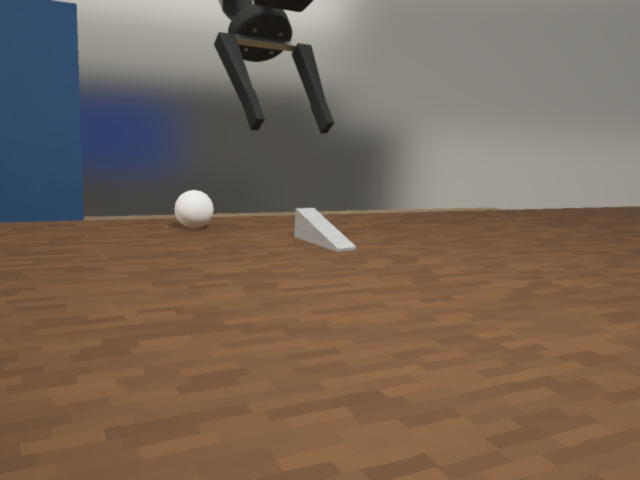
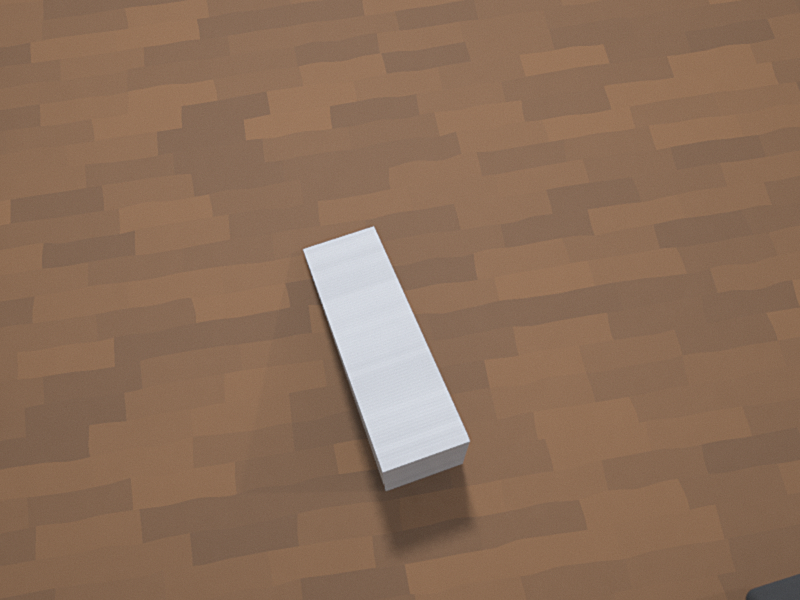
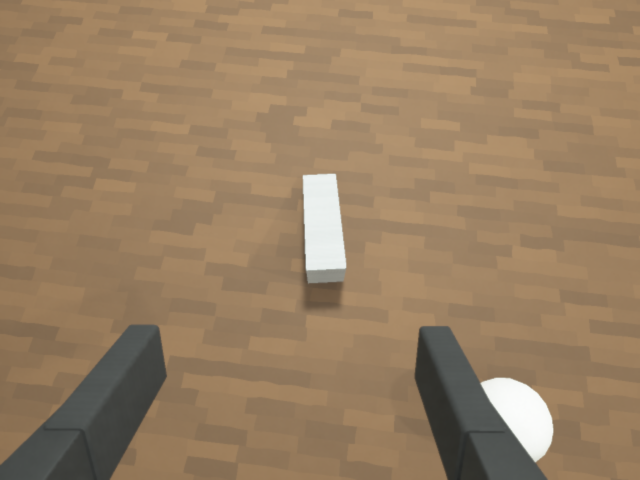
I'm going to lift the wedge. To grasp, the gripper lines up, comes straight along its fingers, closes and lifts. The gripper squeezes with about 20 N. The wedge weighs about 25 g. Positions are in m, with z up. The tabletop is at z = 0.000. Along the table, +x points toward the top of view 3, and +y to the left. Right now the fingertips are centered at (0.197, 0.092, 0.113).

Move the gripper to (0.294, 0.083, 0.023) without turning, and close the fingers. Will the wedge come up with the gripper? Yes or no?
No

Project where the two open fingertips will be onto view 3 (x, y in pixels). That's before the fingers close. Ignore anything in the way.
(254, 199) and (384, 199)

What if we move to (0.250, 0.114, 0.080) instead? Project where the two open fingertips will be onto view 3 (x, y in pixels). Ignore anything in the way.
(160, 231) and (340, 232)

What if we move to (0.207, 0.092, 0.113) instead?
(168, 318) and (413, 319)
